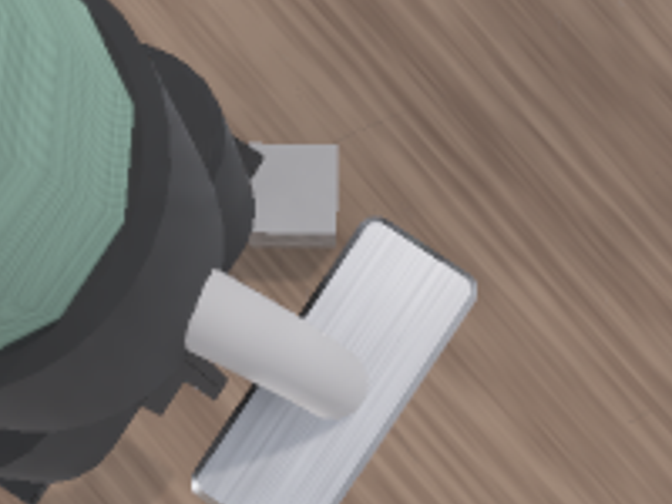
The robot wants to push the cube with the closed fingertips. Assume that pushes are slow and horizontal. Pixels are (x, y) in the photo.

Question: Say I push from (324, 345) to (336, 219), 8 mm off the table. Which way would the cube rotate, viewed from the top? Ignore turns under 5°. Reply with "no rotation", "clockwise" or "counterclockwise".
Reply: counterclockwise
